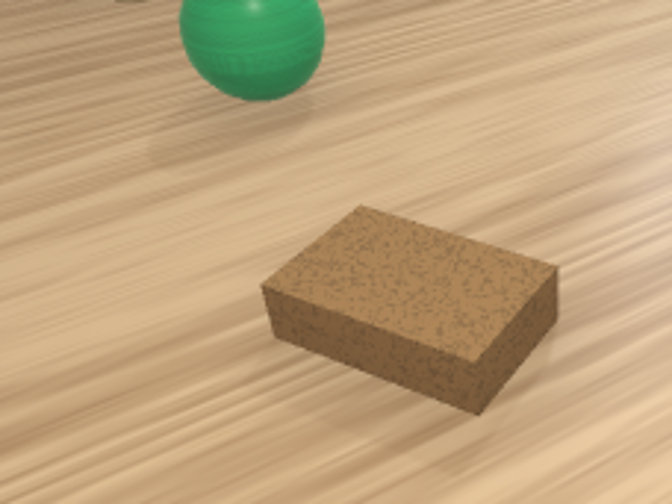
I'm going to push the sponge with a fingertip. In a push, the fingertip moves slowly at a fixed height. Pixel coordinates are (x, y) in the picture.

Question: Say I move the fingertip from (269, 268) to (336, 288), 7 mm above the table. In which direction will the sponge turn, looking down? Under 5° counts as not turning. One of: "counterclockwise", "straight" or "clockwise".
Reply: straight
